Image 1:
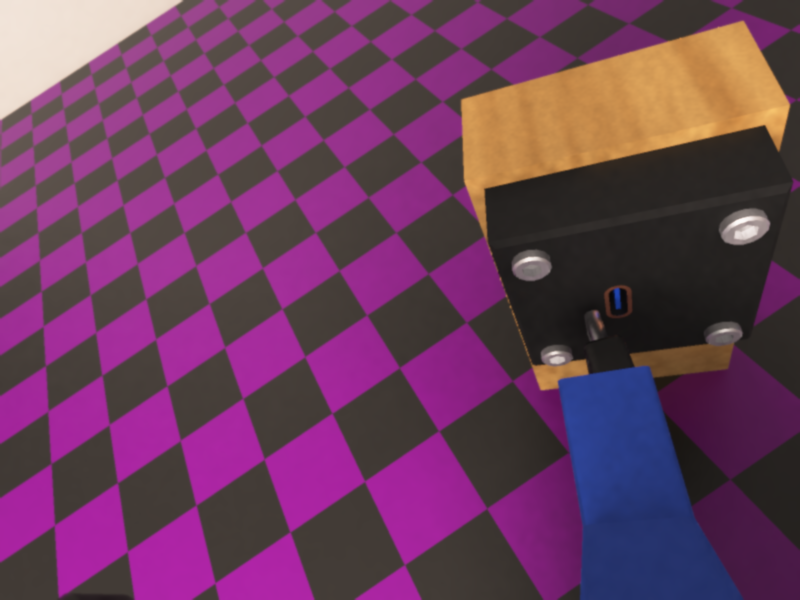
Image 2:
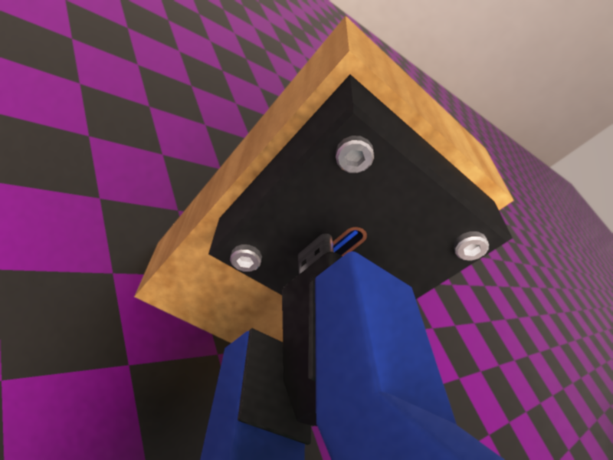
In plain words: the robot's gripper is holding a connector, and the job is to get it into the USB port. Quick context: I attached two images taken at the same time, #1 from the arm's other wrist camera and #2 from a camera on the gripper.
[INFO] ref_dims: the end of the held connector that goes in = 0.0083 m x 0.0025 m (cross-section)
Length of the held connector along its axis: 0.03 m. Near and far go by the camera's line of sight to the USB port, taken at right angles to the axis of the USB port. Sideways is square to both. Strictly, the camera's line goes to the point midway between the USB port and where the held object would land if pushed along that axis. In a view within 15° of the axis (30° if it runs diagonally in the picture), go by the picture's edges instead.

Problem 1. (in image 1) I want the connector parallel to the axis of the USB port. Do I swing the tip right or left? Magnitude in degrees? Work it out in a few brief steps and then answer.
Tip at x=592, y=321
10 mm back along its center line: x=610, y=372
If it were straight, that would be at x=601, y=373
The difference has a component of 8.5 px right
At about 6.44 px/mm, that's 8.5 / 6.44 = 1.3 mm
Its rear end leans asin(1.3 / 10) = 7° that way, so its tip points left
So: right, 7°
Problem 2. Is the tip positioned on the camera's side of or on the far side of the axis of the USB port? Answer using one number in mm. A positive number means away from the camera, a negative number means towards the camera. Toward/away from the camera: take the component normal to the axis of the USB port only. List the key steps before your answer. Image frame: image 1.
Image 1: tip at x=592, y=321, USB port at x=618, y=302
Image 2: tip at x=314, y=246, USB port at x=344, y=244
Let g be the gap along the axis, d the offset away from image 1's camera, and s the offset to the right in image 1
s ≈ -4.7 mm
In image 1 it looks 2.5 mm out along the axis: 0.85 g + 0.53 d + 0.01 s = 2.5
In image 2 it looks -5.5 mm across the axis (right is positive): -0.67 d + 0.74 s = -5.5
Solving: g = 1.1 mm, d = 3.0 mm
So: 3.0
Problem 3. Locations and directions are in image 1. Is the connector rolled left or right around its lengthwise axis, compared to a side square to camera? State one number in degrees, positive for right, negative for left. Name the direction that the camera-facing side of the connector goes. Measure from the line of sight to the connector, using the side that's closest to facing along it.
5
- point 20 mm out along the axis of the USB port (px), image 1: x=642, y=413
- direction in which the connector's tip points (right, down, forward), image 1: [-0.09, -0.80, 0.59]
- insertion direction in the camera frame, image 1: [0.04, -0.83, 0.56]
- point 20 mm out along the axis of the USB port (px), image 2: x=348, y=334
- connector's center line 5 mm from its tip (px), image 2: x=316, y=267
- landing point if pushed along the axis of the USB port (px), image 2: x=314, y=241
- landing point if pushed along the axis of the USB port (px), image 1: x=591, y=315
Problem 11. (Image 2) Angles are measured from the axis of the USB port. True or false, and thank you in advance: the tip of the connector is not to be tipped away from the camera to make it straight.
False
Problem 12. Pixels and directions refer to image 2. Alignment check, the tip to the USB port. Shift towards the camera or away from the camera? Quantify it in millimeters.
away, 0.8 mm
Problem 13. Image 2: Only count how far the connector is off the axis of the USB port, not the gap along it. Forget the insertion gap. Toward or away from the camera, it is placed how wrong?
Too much toward the camera
